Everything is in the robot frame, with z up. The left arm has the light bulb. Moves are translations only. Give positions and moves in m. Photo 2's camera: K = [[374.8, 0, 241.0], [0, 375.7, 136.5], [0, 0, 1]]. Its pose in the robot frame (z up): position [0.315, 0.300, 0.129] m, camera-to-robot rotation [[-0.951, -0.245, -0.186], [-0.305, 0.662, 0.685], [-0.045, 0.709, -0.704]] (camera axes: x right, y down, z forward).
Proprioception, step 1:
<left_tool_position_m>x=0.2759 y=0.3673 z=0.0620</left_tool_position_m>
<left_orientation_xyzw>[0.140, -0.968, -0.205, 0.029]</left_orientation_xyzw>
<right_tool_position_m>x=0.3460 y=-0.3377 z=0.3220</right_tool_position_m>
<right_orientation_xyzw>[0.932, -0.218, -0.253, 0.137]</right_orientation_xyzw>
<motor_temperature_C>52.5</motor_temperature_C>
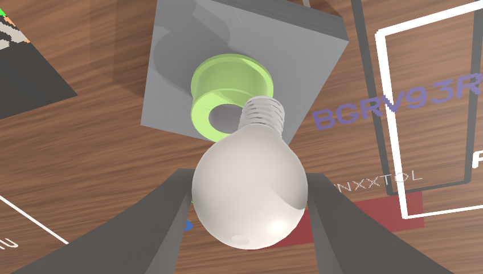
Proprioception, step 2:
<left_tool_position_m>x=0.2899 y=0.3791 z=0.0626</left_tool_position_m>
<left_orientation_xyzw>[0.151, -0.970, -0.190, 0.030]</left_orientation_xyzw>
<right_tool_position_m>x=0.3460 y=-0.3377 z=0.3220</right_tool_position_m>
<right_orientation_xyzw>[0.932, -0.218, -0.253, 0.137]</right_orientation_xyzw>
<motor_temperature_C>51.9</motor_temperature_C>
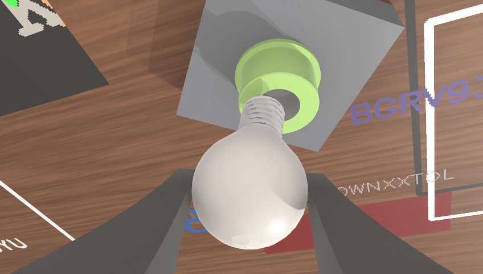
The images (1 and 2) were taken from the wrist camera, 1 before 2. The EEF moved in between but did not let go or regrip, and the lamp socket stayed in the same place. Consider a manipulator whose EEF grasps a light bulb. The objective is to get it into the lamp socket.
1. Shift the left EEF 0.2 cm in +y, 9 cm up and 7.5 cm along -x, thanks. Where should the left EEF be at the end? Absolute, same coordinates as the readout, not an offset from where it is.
x=0.2149 y=0.3811 z=0.1526
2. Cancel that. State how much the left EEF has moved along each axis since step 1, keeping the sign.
x=0.0140 y=0.0118 z=0.0006
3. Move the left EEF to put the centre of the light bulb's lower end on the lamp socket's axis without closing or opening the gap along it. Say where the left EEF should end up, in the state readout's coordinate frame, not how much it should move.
x=0.2847 y=0.3790 z=0.0626
